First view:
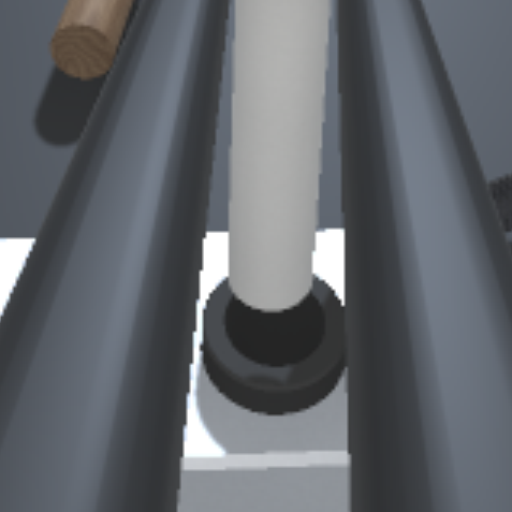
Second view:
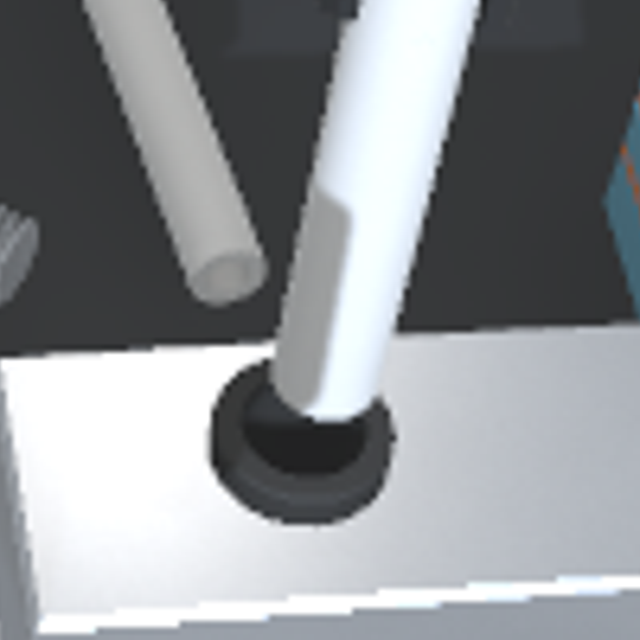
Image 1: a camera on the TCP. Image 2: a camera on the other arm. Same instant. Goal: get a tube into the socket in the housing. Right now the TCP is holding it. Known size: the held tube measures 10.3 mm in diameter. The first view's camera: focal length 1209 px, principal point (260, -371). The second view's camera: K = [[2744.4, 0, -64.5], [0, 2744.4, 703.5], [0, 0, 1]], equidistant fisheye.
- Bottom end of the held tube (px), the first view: (270, 273)
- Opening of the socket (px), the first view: (275, 320)
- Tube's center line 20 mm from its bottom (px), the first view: (276, 139)
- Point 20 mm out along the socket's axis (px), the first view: (281, 191)
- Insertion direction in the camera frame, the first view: [-0.03, 0.94, 0.34]
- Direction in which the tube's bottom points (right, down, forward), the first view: [-0.03, 0.94, 0.34]
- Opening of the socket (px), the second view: (304, 425)
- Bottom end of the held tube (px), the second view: (324, 376)
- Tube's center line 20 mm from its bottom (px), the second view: (358, 236)
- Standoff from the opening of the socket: 7.5 mm
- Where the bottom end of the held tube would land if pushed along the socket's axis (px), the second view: (313, 424)
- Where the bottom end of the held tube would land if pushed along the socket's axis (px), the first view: (267, 320)

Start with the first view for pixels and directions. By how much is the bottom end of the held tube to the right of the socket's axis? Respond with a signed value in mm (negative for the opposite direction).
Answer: -0.9

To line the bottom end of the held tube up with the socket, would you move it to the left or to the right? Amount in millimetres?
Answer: 0.9 mm right

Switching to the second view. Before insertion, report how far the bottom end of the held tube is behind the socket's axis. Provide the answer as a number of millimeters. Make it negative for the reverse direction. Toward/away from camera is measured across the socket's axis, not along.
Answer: 0.3
